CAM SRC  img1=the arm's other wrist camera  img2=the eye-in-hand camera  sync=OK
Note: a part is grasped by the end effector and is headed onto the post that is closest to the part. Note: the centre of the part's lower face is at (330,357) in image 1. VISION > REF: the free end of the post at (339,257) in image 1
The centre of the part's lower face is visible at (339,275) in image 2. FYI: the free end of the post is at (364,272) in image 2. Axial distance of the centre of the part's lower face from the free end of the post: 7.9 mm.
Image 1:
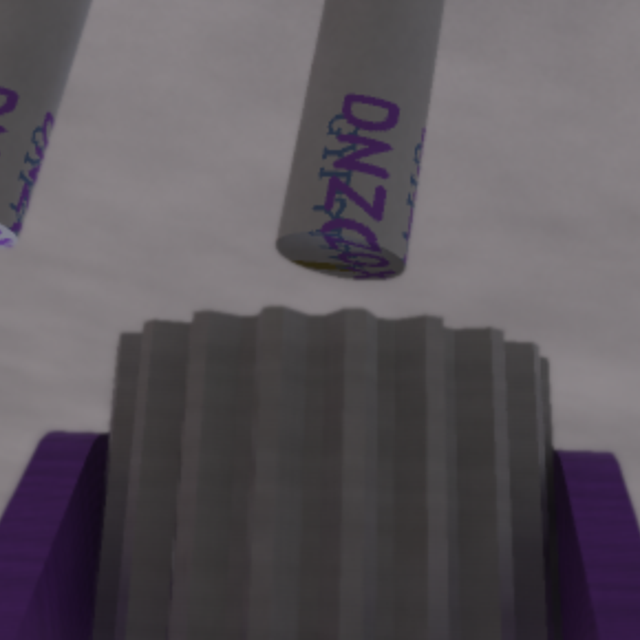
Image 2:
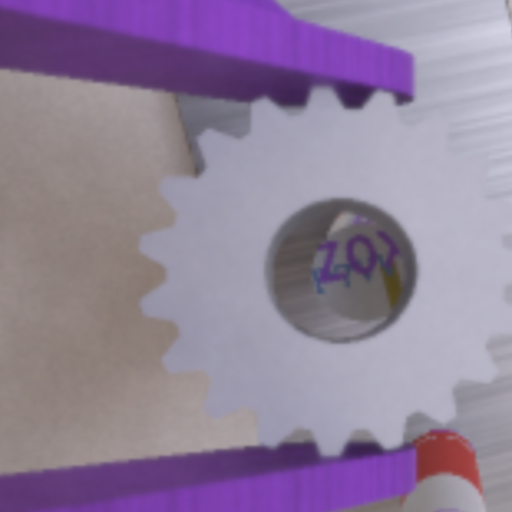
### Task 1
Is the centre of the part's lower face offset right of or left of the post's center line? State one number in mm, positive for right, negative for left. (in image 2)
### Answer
-2
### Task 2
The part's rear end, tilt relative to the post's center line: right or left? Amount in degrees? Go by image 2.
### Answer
Right, 4°
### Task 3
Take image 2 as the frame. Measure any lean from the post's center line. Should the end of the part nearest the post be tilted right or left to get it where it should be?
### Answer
right
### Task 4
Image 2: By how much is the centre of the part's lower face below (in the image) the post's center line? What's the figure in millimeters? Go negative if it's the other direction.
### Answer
-1
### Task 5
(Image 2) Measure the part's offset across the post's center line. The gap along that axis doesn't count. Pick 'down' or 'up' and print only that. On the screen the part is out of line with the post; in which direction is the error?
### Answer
up
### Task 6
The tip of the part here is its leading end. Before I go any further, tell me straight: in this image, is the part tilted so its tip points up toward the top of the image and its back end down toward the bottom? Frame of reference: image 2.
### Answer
No
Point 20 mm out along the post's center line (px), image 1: (289,544)
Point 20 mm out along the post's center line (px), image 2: (356,301)
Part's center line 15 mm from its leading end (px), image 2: (341,271)
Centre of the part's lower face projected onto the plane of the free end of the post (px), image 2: (343,265)
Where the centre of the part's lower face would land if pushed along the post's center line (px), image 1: (348,249)
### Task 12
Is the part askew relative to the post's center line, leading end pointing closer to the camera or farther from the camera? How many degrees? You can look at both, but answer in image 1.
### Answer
Closer, 3°
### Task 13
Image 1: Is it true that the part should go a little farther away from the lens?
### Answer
Yes
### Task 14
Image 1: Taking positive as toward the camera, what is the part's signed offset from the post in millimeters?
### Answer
+2 mm
